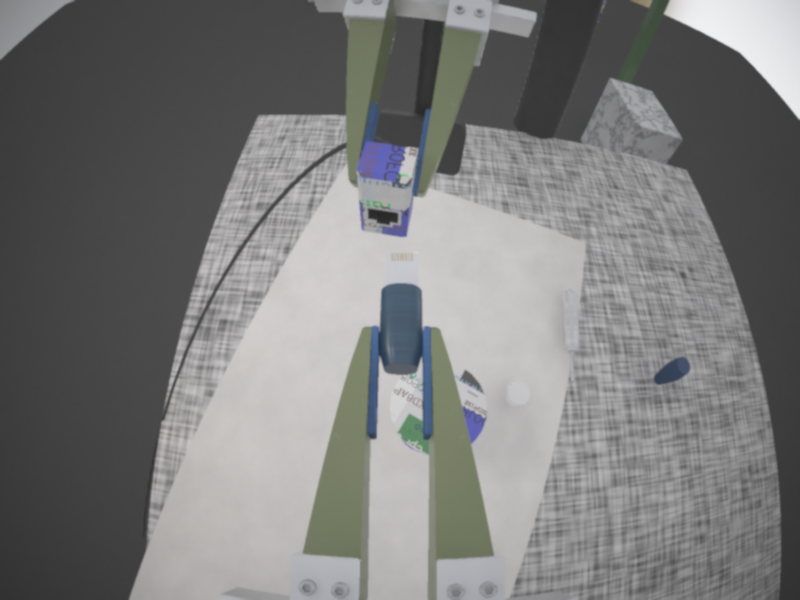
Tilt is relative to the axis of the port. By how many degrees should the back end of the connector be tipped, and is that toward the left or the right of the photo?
9°, toward the left.
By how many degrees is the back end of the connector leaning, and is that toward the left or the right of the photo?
9°, toward the right.
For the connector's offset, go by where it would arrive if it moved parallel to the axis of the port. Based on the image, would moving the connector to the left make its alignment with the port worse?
No
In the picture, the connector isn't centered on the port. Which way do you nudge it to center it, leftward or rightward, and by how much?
Leftward, 10.4 mm
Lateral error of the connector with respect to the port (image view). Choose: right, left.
Right
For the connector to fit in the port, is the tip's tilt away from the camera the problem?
Yes
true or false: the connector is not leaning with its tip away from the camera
false
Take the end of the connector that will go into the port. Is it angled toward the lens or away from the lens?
Away from the lens
